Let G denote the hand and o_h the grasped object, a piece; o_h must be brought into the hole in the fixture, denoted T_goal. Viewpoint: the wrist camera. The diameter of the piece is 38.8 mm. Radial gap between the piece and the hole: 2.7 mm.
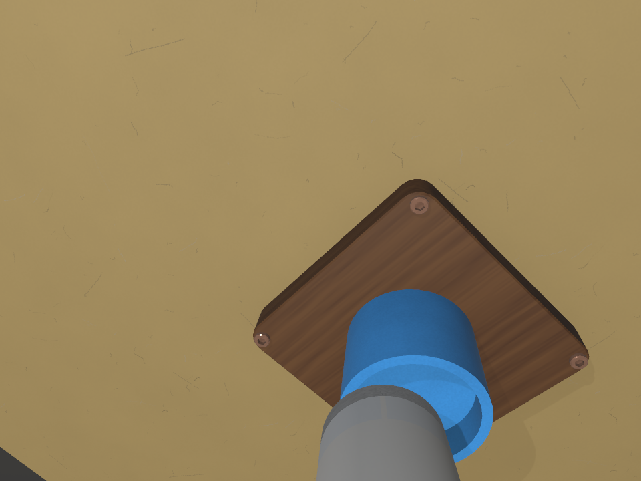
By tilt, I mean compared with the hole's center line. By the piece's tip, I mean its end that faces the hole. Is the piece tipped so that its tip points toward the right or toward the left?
Its tip points toward the left.

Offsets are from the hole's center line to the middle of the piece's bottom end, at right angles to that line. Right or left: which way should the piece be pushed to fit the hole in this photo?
It should be pushed to the right.

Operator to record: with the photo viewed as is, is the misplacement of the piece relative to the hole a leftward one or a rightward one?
Leftward

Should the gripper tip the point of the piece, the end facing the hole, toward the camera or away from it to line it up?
Toward the camera

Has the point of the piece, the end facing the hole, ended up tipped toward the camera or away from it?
Away from it

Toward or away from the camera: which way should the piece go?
Away from the camera
